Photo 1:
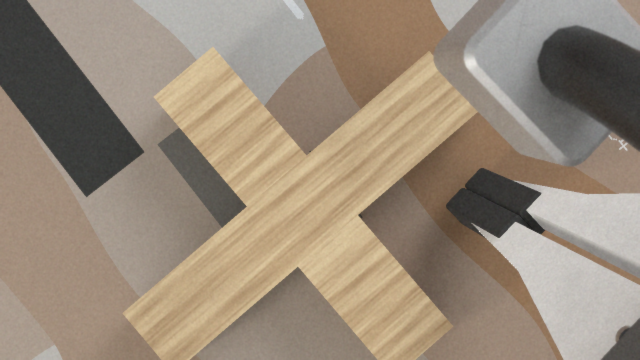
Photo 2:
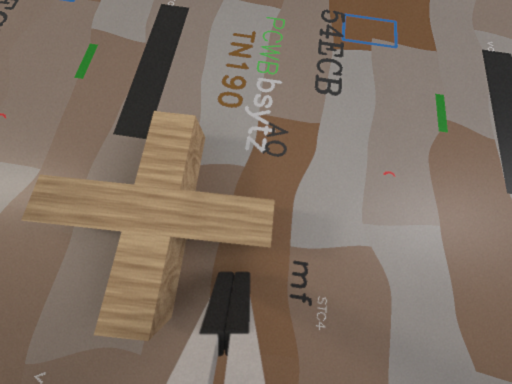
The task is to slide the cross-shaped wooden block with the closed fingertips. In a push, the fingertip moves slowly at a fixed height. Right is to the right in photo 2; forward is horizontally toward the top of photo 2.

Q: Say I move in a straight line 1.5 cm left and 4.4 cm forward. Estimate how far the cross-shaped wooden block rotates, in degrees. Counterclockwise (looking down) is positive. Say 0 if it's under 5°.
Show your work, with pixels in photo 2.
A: The push goes from [234, 280] to [213, 208].
In photo 2, it goes mostly up.
The center of mass is at [162, 212].
The push's line passes right of the center of mass.
Pushing up, right of the center of mass, turns it counterclockwise.
Answer: 18
